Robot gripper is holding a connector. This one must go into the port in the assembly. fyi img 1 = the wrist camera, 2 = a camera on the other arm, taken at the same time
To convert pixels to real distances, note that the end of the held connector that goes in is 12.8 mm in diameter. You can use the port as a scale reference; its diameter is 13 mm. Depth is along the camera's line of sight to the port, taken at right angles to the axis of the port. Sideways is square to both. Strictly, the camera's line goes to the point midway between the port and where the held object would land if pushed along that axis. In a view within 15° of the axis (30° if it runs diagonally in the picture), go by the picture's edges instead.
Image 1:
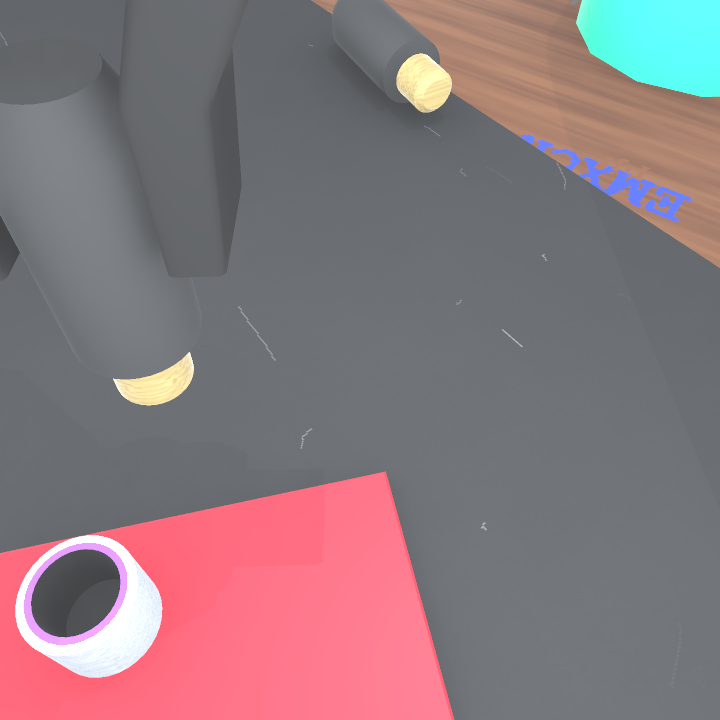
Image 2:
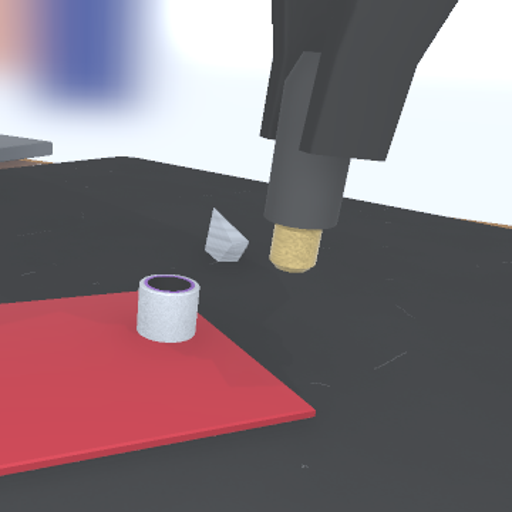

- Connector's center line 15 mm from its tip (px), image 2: (300,215)
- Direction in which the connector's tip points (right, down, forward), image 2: [-0.04, 0.89, 0.45]
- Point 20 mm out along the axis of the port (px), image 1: (18,541)
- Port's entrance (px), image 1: (76,591)
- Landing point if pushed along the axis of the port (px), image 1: (168,404)

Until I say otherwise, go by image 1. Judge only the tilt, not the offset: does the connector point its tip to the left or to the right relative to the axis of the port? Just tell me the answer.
Left
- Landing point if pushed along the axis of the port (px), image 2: (286,292)
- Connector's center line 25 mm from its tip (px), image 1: (117,276)
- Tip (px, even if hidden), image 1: (157,379)

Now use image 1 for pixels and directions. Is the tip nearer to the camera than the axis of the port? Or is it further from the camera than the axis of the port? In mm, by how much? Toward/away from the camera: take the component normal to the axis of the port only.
Further, 20.1 mm

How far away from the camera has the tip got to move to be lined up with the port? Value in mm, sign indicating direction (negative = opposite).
-20.1
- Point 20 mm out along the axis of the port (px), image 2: (174,216)
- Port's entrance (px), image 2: (169,283)
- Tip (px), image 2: (291,266)

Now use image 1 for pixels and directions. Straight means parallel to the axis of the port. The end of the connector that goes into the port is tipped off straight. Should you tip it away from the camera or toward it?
toward
